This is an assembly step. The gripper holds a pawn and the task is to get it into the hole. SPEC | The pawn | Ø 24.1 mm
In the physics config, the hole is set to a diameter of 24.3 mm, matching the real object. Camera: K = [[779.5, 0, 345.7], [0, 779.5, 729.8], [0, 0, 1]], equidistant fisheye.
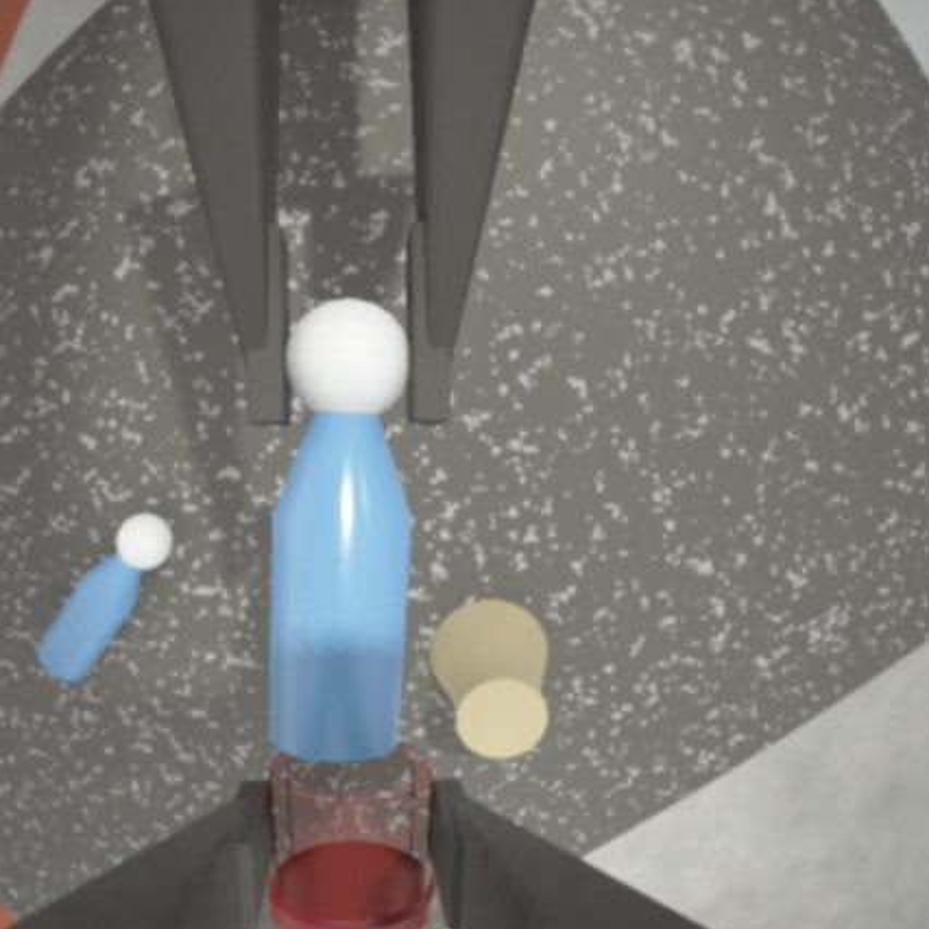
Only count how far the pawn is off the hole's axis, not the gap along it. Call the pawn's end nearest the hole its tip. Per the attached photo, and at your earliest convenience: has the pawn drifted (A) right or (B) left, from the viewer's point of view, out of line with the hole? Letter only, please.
B
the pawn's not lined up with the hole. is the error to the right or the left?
to the left
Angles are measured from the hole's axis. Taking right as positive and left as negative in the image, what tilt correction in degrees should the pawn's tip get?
3°
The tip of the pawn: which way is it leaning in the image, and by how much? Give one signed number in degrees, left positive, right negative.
3°
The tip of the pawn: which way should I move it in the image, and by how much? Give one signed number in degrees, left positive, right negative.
-3°
